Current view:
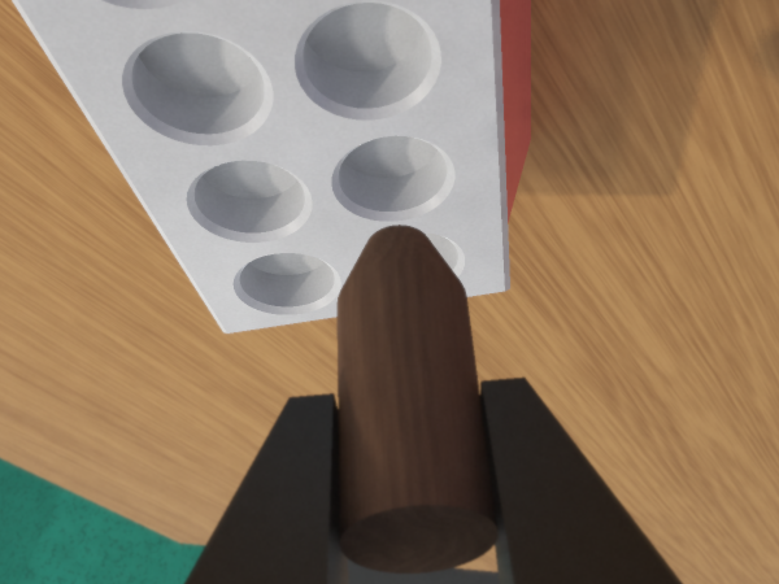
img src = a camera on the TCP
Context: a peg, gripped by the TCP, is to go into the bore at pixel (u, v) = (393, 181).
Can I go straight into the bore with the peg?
No. Tilt the peg's rear end 8° further from the camera, pivoting on its tip. Move the peg 1 mm to the right and 16 mm further from the camera. Then push it straight in.

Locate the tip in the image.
(398, 249)

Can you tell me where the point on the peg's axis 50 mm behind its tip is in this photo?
(414, 473)

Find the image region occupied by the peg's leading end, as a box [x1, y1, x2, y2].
[365, 224, 430, 271]

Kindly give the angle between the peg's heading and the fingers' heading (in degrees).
0°

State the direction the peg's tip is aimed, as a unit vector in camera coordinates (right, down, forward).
[-0.07, -0.81, 0.58]

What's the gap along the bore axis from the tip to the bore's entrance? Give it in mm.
31 mm

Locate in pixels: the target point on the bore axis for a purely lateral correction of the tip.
(406, 293)

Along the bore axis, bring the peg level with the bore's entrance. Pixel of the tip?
(384, 131)
